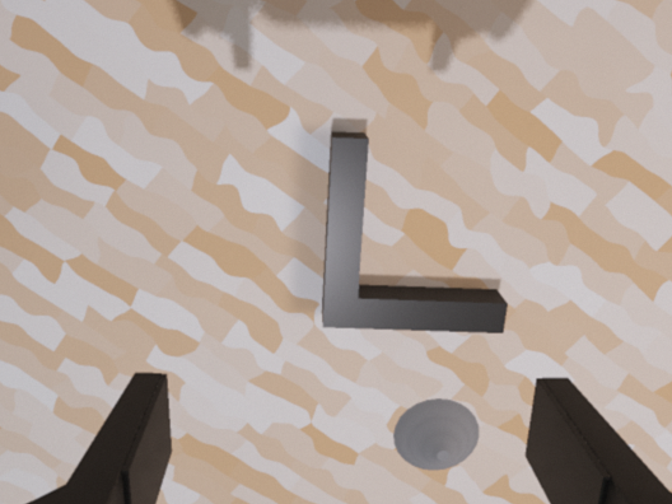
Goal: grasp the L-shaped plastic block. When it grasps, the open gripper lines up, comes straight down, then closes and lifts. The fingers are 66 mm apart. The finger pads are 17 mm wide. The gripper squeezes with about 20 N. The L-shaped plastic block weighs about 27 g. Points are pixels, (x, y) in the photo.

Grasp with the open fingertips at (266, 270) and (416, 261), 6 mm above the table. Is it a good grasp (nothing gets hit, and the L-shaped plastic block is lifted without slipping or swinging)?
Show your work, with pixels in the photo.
Way in: clear.
The fingers overlap it by 8 mm from their tips.
Width at the pads: 15 mm
Once gripped, the pads press on it head-on.
Weight: about 27 g
Center of mass: (380, 266), 17 mm horizontally from the middle of where it's gripped
The pads can hold that.
Answer: Yes
